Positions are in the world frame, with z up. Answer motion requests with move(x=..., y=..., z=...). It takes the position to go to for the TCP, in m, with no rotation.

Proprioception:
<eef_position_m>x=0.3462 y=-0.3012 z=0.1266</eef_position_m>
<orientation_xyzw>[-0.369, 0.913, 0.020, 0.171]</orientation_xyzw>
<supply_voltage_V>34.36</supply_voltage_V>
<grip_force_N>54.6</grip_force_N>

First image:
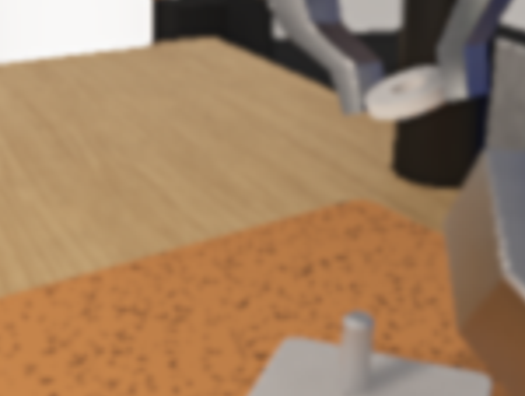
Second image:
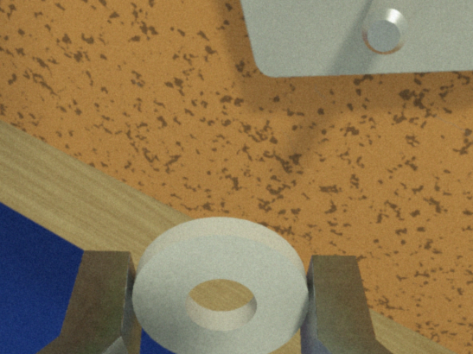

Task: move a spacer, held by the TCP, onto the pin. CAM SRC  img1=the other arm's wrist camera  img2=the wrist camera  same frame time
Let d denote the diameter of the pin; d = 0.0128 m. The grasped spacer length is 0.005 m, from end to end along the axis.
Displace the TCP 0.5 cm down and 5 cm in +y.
move(x=0.3462, y=-0.2512, z=0.1216)

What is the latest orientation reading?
[-0.369, 0.913, 0.020, 0.171]
